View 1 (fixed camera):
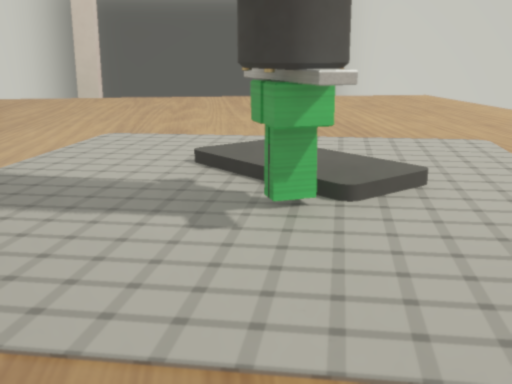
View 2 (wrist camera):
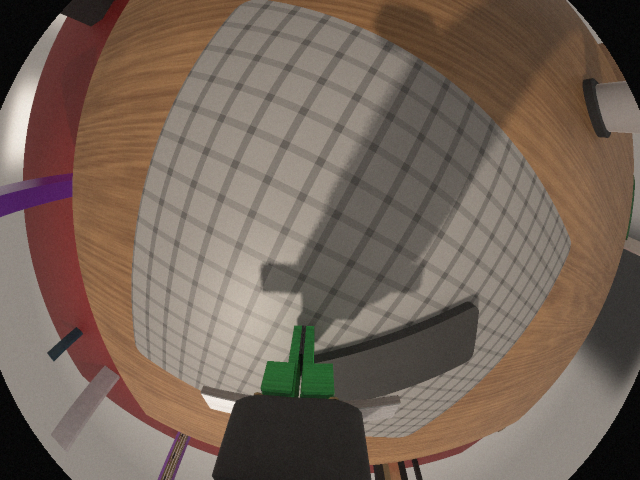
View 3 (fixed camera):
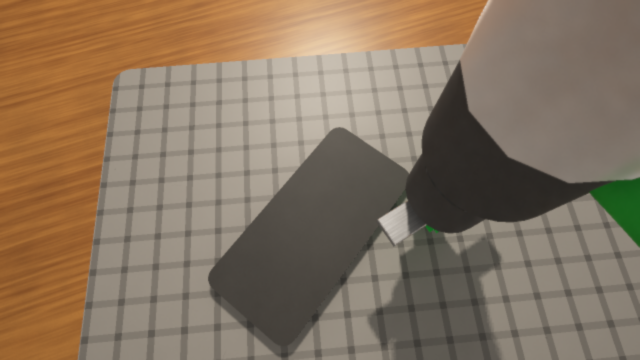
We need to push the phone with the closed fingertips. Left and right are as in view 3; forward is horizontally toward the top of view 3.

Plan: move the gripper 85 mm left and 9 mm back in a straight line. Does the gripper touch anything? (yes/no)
yes
